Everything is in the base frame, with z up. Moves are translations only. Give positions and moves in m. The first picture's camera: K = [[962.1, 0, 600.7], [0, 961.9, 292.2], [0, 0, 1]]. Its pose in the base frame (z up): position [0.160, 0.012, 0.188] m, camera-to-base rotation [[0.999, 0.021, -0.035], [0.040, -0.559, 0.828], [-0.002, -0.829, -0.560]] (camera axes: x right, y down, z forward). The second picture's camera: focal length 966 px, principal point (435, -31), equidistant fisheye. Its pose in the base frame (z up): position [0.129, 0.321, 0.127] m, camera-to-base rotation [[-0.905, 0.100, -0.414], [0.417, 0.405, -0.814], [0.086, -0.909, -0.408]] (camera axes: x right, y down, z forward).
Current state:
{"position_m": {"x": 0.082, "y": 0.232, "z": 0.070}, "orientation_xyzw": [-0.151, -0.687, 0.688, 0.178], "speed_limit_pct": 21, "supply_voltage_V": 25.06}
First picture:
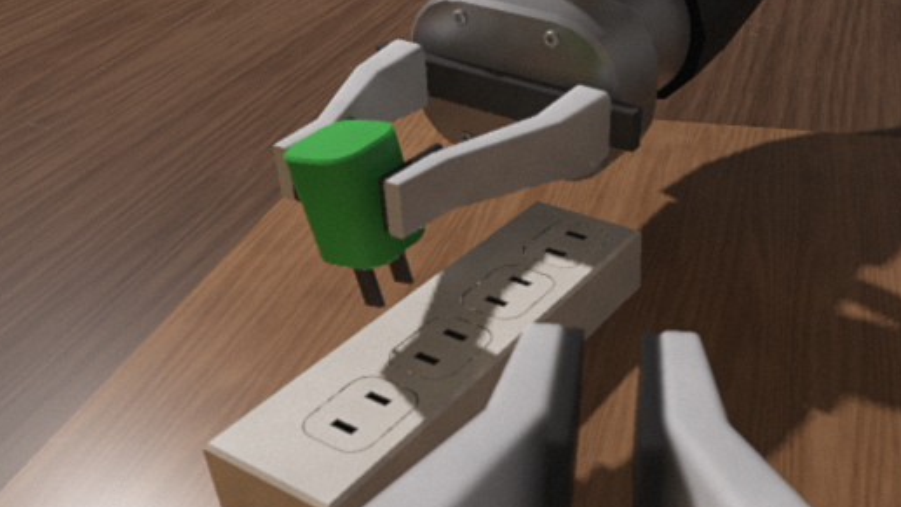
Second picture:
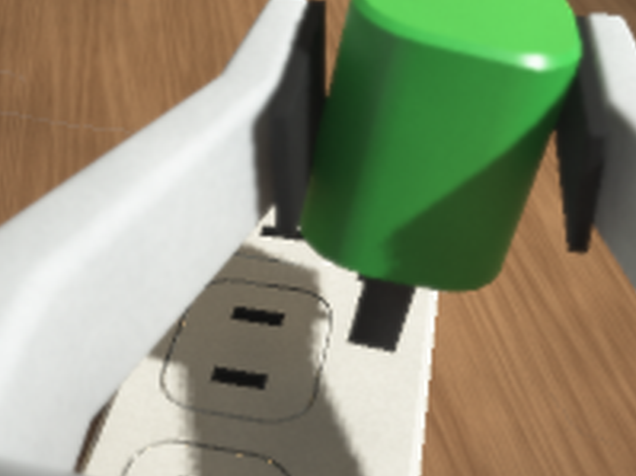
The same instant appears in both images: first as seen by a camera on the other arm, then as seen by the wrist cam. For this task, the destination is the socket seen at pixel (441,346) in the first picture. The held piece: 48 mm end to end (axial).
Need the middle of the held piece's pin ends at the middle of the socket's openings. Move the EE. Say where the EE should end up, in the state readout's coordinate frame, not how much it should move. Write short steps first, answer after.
Now at {"x": 0.082, "y": 0.232, "z": 0.070}
Move by {"x": 0.015, "y": -0.009, "z": -0.011}
x: 0.082 + 0.015 = 0.097
y: 0.232 - 0.009 = 0.223
z: 0.070 - 0.011 = 0.059
So: {"x": 0.097, "y": 0.223, "z": 0.059}
